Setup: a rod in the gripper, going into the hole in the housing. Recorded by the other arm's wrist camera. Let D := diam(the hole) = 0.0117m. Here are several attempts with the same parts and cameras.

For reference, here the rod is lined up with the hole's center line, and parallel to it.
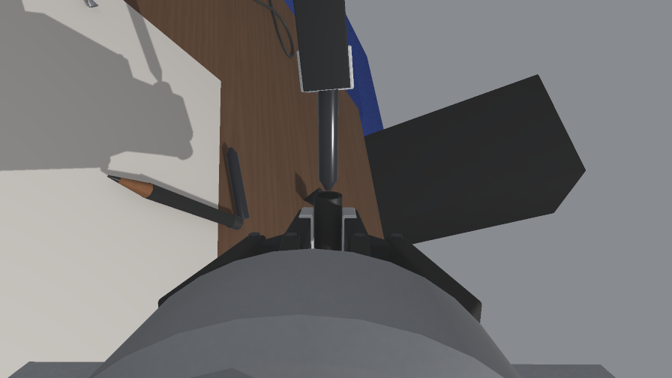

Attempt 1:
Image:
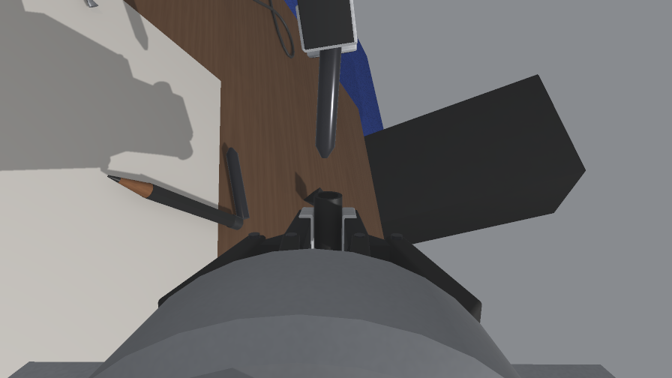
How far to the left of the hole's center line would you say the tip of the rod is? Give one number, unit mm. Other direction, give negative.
2.0
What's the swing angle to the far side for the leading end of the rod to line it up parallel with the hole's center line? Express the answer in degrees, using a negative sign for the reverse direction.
-1.1
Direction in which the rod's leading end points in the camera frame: [-0.07, 0.95, 0.29]

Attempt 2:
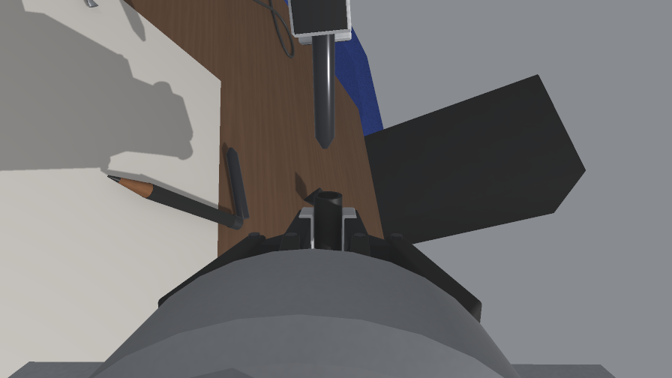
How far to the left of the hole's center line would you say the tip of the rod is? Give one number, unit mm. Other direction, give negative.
1.7
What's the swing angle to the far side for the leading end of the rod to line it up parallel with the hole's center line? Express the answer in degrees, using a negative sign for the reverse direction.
-10.4
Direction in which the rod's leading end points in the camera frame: [0.00, 0.89, 0.45]

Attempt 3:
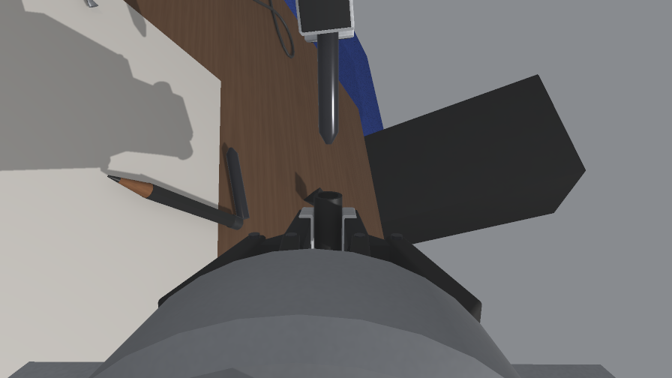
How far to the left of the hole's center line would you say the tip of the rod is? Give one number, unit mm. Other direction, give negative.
-0.3
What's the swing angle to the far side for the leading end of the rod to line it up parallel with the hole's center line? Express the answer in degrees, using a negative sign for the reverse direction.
0.1
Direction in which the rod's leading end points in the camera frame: [0.00, 0.96, 0.28]

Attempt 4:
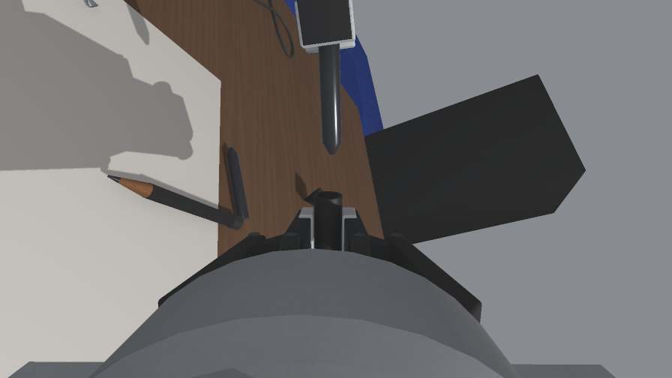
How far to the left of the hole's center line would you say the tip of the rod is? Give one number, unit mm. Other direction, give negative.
-2.2
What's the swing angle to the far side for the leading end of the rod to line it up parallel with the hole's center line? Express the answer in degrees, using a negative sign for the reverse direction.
0.1
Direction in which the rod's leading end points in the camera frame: [0.03, 0.96, 0.28]

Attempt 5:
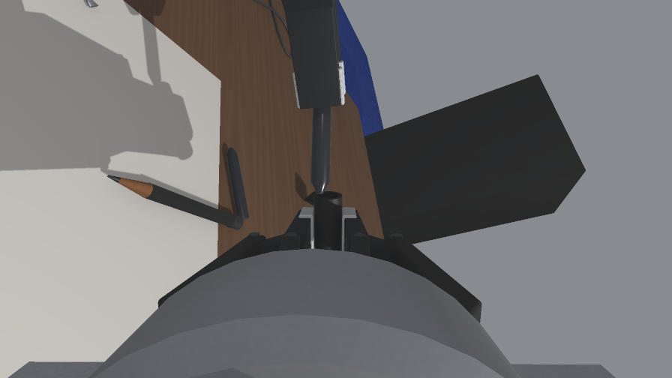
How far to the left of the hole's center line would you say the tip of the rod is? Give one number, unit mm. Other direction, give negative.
4.4
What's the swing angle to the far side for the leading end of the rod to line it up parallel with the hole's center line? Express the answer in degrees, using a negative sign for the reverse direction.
22.8
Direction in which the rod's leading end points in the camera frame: [-0.02, 0.99, -0.12]

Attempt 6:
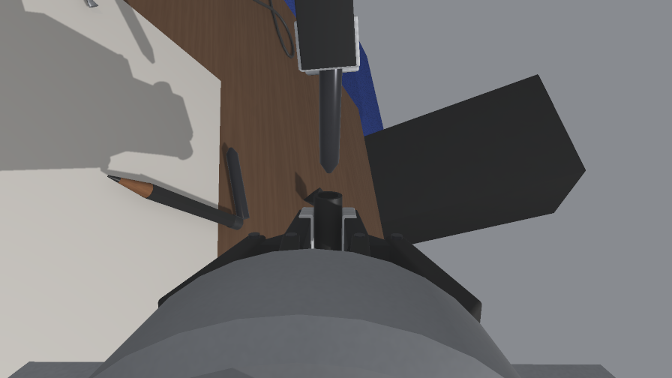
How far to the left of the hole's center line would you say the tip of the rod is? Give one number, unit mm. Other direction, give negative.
-0.5
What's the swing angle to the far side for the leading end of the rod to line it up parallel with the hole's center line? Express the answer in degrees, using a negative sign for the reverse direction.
-17.7
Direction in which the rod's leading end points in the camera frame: [-0.03, 0.83, 0.56]

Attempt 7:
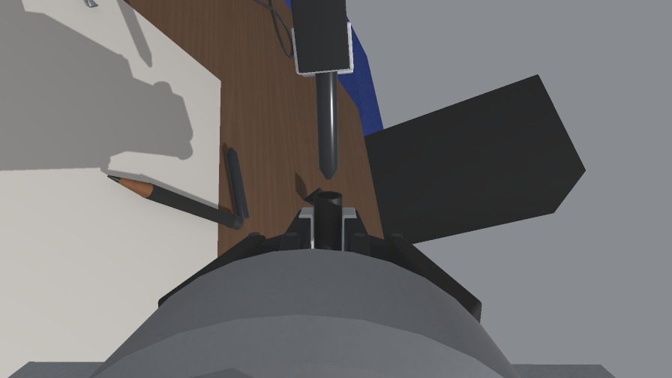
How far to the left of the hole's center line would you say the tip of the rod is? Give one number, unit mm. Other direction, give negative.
-0.3
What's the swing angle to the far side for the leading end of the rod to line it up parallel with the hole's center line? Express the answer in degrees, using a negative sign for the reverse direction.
-5.1
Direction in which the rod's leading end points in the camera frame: [0.01, 0.93, 0.36]
